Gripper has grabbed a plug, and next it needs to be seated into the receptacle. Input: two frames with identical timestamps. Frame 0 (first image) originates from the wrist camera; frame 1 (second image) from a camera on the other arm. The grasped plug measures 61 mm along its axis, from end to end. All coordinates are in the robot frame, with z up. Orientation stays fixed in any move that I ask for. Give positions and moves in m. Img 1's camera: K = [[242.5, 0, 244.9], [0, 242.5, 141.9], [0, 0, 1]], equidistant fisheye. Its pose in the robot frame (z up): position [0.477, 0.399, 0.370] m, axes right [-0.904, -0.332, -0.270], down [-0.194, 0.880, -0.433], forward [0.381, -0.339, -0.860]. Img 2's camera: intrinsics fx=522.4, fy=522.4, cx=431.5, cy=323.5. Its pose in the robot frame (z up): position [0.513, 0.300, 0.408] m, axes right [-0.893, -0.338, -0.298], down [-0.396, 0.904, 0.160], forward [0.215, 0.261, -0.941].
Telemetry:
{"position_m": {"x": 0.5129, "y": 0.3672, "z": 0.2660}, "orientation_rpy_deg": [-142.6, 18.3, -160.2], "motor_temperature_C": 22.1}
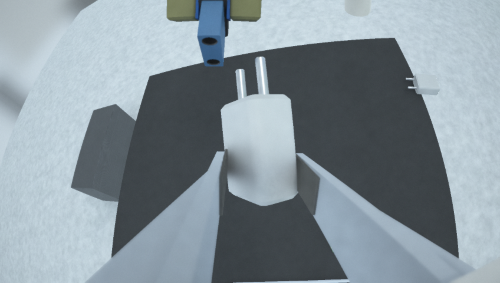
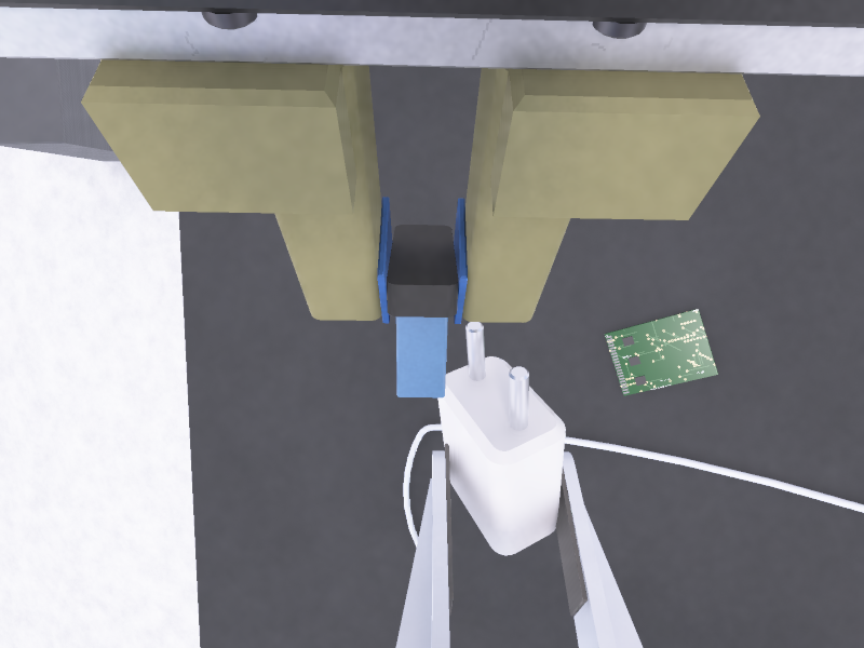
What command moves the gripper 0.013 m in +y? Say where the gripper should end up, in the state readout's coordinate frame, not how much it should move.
{"x": 0.5129, "y": 0.3802, "z": 0.2660}
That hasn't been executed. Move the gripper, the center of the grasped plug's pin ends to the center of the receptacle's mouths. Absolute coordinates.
{"x": 0.5254, "y": 0.3725, "z": 0.2783}
